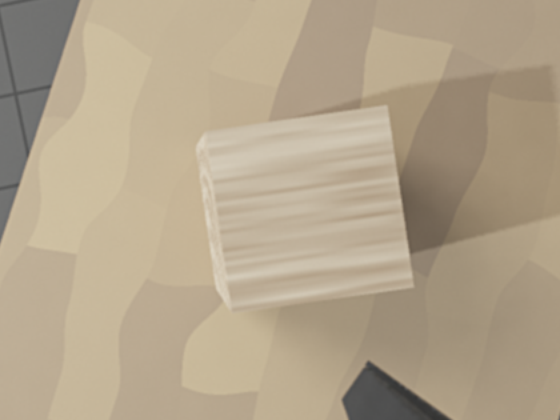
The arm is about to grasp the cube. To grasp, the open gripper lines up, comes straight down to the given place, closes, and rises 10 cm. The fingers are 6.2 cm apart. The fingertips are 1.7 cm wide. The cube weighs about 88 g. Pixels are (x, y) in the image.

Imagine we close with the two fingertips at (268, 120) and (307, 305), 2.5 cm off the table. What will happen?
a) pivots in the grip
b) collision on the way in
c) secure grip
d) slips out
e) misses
c
